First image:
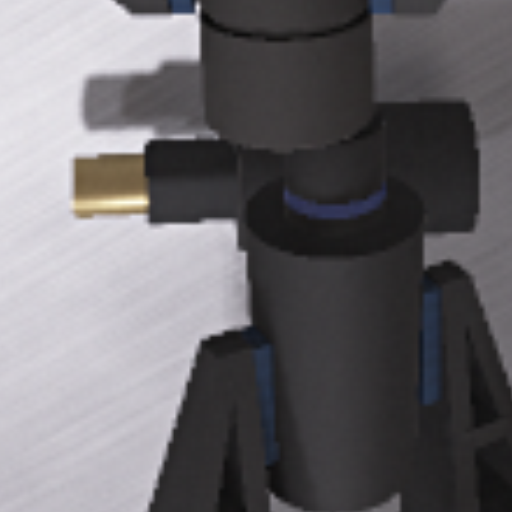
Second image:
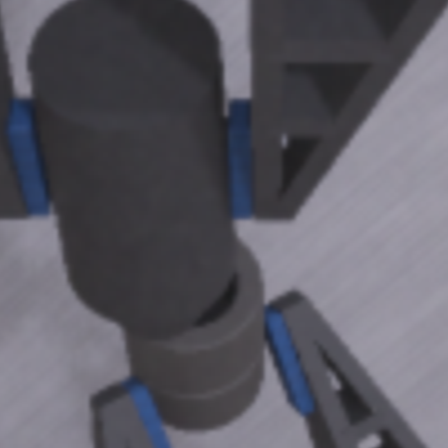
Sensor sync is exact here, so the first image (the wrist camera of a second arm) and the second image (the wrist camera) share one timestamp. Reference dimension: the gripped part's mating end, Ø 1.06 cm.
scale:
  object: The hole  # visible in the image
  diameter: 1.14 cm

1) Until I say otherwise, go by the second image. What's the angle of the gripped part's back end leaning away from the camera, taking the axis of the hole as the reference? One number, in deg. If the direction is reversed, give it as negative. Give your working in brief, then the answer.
Leading end at (157, 303)
30 mm back along its center line: (136, 144)
If it were straight, that would be at (137, 152)
The difference has a component of 7.8 px away from the camera
At about 8.25 px/mm, that's 7.8 / 8.25 = 0.9 mm
Its back end leans asin(0.9 / 30) = 2° that way, so its leading end points towards the camera
Answer: 2
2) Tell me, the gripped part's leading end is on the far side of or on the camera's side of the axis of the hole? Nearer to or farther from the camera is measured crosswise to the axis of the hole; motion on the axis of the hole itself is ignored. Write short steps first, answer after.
The second image: leading end at (157, 303), hole at (189, 283)
The first image: leading end at (333, 119), hole at (289, 114)
Let g be the gap along the axis, d the offset away from the second image's camera, and s the offset to the right in the second image
s ≈ -4.0 mm
In the second image it looks -1.9 mm out along the axis: 0.51 g + 0.86 d + 0.02 s = -1.9
In the first image it looks 0.7 mm out along the axis: 0.91 g - 0.39 d + 0.13 s = 0.7
Solving: g = 0.3 mm, d = -2.3 mm
Answer: camera's side
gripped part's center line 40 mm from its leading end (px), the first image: (336, 438)
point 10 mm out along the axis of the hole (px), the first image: (292, 201)
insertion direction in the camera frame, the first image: [0.00, -0.94, -0.34]
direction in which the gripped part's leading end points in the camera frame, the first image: [0.01, -0.93, -0.37]
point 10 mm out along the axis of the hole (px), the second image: (185, 238)
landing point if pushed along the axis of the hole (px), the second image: (157, 304)
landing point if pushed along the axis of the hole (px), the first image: (333, 117)
